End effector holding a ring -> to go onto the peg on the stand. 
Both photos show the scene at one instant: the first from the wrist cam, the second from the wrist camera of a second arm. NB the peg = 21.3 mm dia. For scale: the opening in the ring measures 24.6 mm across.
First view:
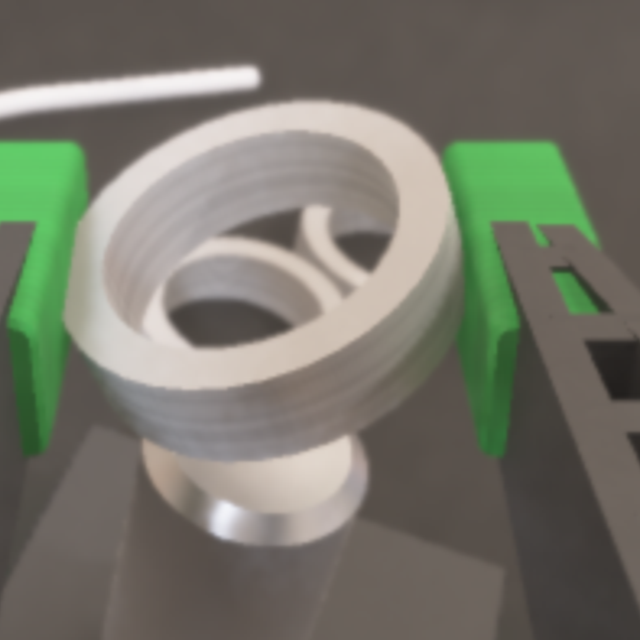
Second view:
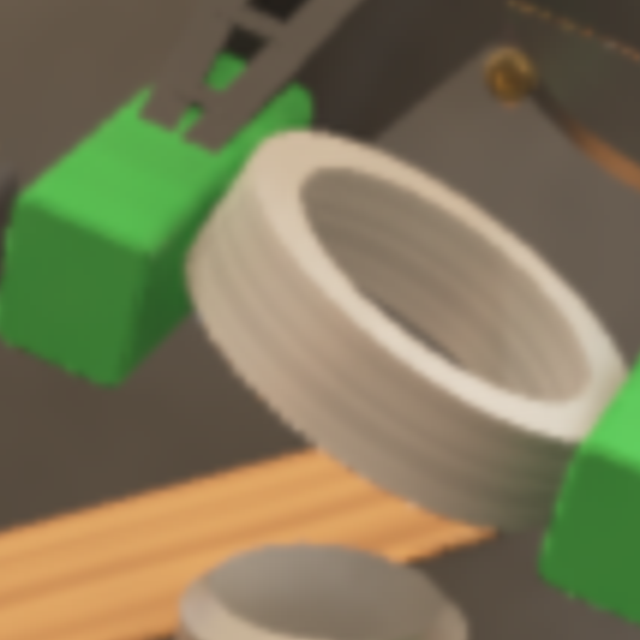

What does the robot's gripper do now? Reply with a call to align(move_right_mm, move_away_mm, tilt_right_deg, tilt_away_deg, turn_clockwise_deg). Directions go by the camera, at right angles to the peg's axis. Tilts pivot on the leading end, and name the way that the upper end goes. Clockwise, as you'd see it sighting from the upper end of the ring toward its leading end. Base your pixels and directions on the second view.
align(-2.0, -0.4, -27, 5, 0)
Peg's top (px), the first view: [260, 439]
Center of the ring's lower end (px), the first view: [278, 308]
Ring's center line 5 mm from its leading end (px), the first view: [261, 266]
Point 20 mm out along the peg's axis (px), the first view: [306, 277]
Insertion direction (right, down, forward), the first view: [-0.19, 0.76, 0.62]
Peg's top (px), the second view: [326, 592]
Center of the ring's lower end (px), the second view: [378, 377]
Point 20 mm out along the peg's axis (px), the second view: [354, 337]
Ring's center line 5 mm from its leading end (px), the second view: [417, 325]
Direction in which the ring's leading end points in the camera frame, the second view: [-0.58, 0.69, 0.43]
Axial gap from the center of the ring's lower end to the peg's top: 17.1 mm
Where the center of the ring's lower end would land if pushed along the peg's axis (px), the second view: [354, 592]
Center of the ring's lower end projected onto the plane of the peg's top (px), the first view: [241, 444]
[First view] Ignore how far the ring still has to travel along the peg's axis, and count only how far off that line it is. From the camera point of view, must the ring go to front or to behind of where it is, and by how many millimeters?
To behind, 1.4 mm
